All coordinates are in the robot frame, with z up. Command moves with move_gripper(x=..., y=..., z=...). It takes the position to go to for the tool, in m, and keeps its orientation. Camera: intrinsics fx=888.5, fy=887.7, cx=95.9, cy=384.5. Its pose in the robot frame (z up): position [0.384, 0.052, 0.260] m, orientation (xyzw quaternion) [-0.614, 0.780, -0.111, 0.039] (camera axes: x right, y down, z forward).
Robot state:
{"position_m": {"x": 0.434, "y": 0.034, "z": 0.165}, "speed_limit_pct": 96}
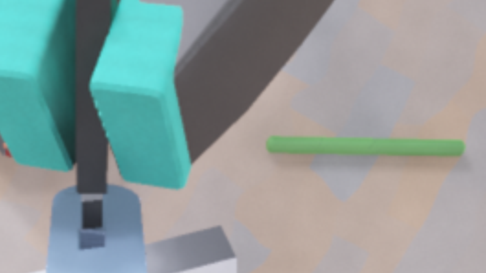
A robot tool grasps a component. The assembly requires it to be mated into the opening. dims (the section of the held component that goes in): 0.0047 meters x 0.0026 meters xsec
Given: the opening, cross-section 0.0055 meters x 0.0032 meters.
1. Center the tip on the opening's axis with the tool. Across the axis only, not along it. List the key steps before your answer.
Now at {"x": 0.434, "y": 0.034, "z": 0.165}
Move by {"x": -0.002, "y": 0.001, "z": 0.002}
x: 0.434 - 0.002 = 0.432
y: 0.034 + 0.001 = 0.035
z: 0.165 + 0.002 = 0.167
Answer: move_gripper(x=0.432, y=0.035, z=0.167)
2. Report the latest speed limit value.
96%
